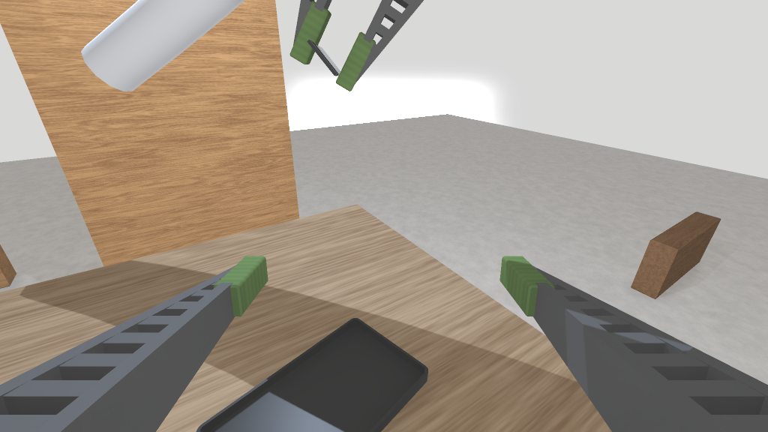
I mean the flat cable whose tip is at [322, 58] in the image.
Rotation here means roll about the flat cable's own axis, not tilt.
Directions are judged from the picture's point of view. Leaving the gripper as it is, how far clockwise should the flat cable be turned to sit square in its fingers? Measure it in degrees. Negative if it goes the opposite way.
-21

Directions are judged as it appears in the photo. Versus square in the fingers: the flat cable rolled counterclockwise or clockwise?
Clockwise
